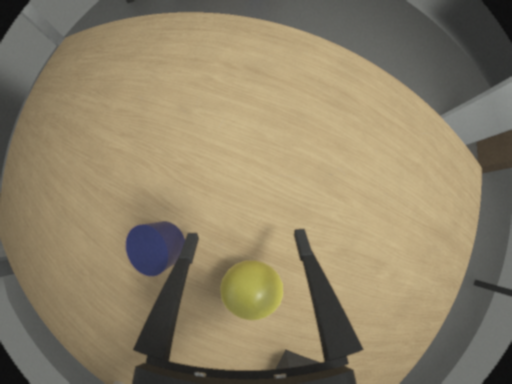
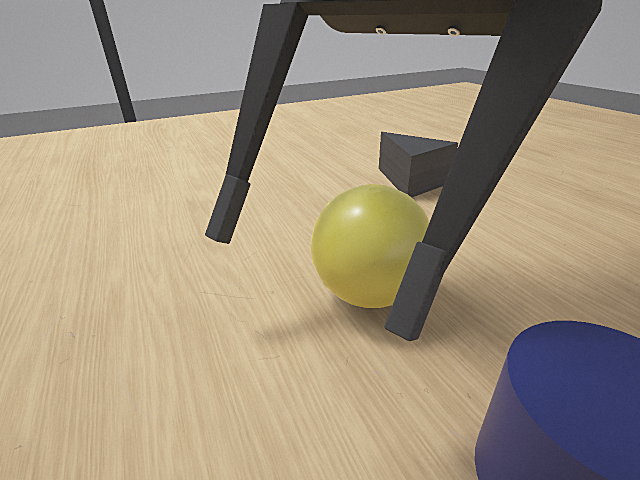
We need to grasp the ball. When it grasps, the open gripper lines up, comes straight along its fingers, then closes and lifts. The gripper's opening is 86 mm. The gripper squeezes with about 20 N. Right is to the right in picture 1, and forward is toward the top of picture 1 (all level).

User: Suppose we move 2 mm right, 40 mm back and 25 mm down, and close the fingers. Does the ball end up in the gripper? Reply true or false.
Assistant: true

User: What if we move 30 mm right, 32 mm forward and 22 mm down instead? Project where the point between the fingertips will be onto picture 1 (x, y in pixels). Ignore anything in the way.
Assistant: (276, 199)
